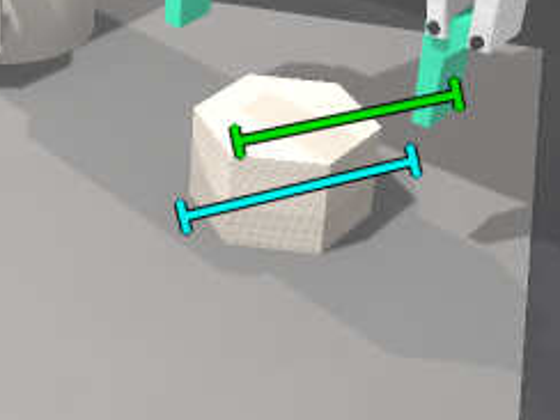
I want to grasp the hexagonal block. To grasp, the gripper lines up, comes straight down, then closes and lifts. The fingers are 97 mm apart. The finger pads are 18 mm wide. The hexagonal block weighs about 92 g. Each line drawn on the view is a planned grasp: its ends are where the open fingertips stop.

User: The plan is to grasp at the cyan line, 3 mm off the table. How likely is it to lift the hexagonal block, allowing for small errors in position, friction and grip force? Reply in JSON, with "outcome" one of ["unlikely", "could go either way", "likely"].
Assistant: {"outcome": "likely"}
